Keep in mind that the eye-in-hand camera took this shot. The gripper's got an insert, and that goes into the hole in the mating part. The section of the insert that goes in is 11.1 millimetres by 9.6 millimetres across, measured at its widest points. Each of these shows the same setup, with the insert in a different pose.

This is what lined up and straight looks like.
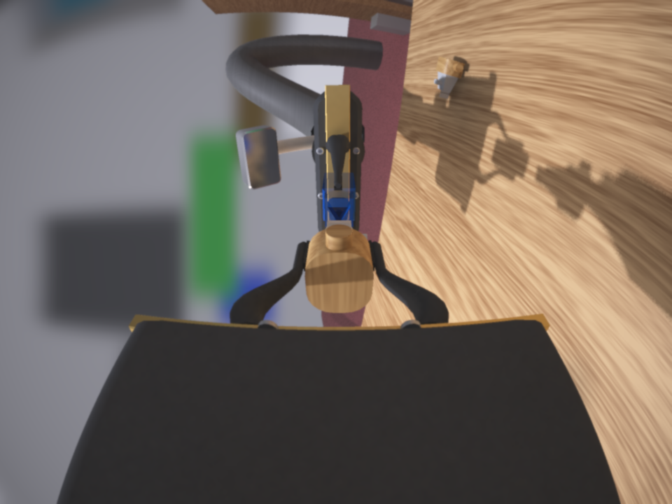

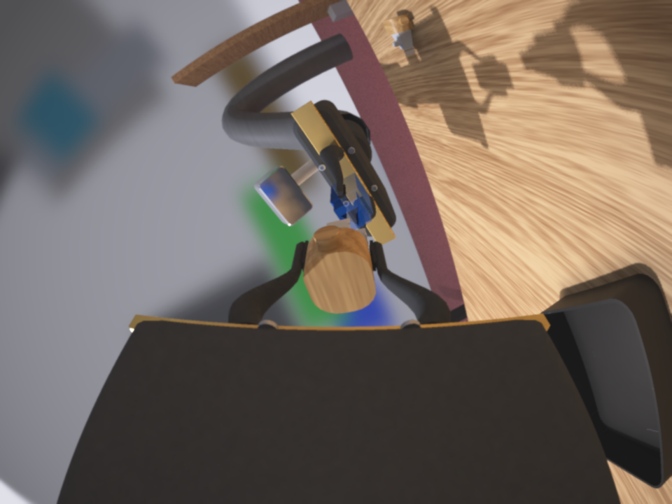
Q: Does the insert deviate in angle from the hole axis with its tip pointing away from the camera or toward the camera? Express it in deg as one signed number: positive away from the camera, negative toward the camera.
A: 0
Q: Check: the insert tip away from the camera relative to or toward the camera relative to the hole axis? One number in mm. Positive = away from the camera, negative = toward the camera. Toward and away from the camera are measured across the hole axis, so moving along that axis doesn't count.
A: -6
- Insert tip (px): [339, 226]
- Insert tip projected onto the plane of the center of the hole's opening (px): [339, 206]
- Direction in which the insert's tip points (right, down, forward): [0.01, -0.56, 0.83]
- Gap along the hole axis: 21 mm

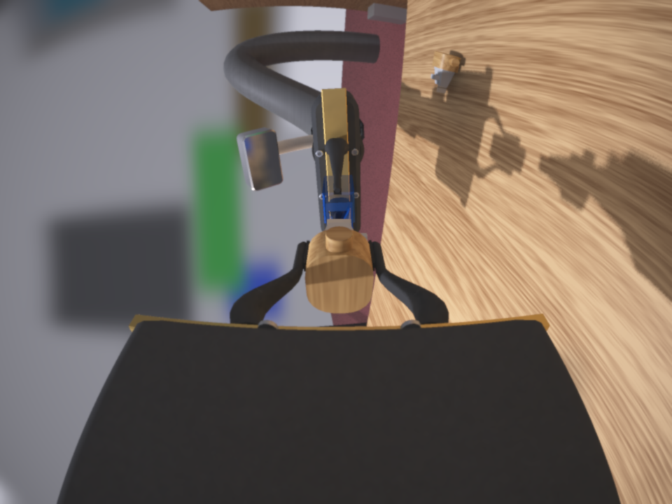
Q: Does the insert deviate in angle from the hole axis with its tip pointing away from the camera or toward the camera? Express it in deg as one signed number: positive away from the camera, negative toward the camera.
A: 0
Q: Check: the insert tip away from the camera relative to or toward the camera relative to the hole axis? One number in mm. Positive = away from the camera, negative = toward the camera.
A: -6
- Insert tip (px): [339, 224]
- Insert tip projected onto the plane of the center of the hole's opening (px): [338, 207]
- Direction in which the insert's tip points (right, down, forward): [0.01, -0.58, 0.81]
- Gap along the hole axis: 18 mm

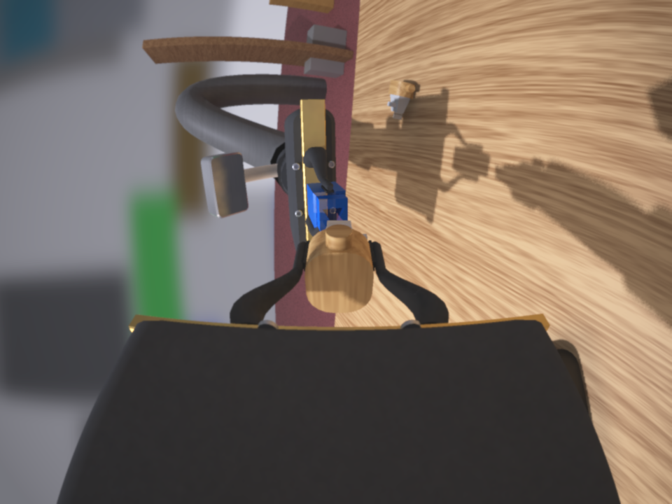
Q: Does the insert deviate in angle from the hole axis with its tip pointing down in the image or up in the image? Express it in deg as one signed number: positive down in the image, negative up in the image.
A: -10
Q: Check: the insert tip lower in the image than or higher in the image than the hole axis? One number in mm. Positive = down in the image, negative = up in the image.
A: 2
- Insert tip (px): [339, 226]
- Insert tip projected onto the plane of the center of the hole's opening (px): [334, 218]
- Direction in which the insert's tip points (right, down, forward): [0.01, -0.56, 0.83]
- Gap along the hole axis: 11 mm

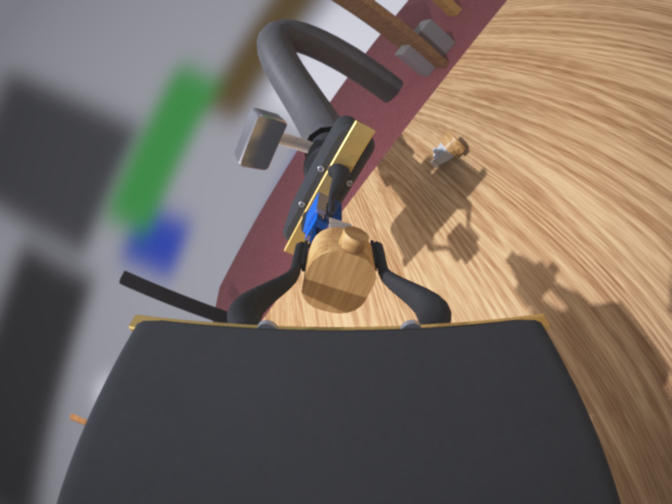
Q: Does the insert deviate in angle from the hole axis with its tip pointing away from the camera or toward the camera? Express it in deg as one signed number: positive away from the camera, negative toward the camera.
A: 0
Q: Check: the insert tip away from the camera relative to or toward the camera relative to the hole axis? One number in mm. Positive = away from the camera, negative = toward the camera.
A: -23
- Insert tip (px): [338, 226]
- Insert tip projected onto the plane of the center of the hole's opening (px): [338, 200]
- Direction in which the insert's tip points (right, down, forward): [0.01, -0.56, 0.83]
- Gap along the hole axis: 30 mm

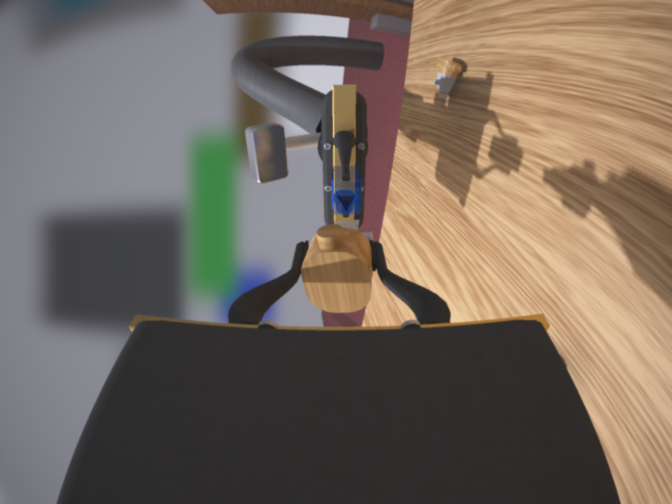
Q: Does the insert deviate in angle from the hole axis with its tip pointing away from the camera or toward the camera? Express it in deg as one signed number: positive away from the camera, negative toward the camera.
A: 1
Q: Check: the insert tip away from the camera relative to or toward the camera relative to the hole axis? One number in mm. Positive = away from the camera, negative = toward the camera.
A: 0
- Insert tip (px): [348, 226]
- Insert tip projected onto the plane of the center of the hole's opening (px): [346, 201]
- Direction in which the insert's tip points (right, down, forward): [0.14, -0.55, 0.82]
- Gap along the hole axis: 29 mm

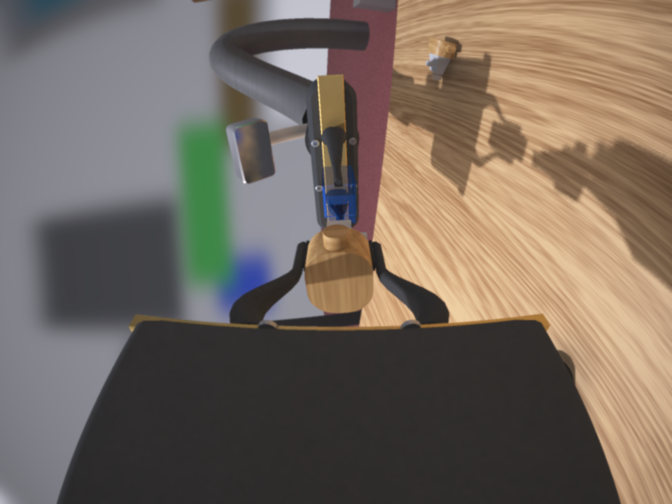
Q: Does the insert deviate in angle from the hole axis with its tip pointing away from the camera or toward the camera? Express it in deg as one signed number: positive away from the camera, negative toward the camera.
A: 4
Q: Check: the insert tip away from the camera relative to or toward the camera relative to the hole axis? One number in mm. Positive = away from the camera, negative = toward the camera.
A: 1
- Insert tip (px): [339, 226]
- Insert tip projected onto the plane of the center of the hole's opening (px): [338, 212]
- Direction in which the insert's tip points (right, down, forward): [0.01, -0.56, 0.83]
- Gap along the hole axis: 12 mm

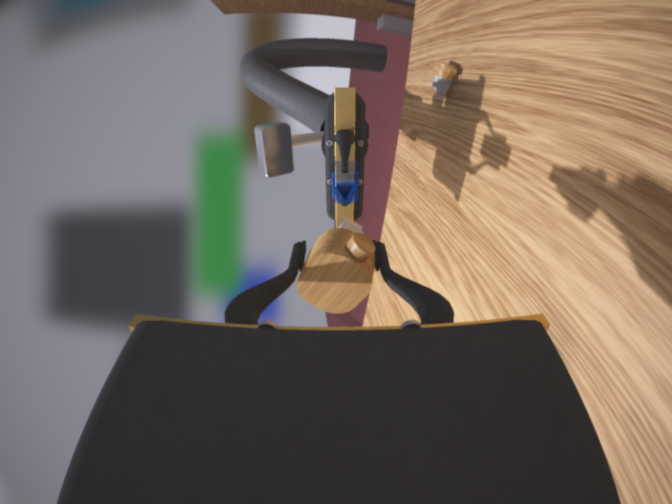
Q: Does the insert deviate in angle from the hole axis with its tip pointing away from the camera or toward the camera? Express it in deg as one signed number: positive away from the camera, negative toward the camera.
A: -2
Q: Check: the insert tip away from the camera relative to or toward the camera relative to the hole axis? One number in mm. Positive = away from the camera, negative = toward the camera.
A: -4
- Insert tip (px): [349, 225]
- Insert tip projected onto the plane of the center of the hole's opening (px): [348, 185]
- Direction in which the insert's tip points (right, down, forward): [0.17, -0.58, 0.80]
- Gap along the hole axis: 51 mm
